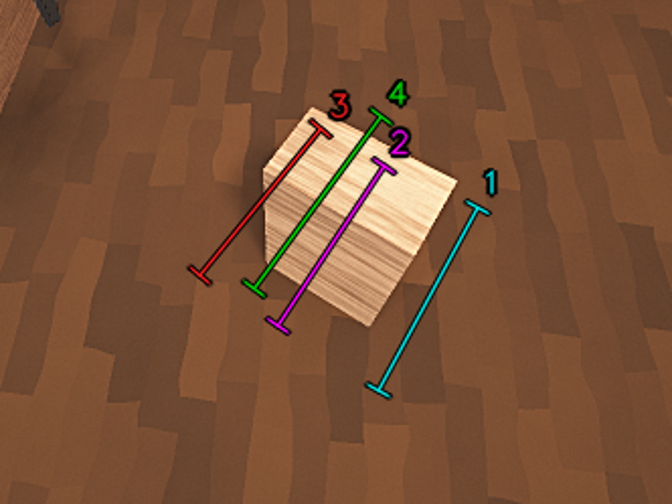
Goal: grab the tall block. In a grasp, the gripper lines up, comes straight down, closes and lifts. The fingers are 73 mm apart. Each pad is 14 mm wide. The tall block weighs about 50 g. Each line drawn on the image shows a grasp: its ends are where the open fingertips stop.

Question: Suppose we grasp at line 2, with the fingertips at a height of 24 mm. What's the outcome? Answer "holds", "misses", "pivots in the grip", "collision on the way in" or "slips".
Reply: holds
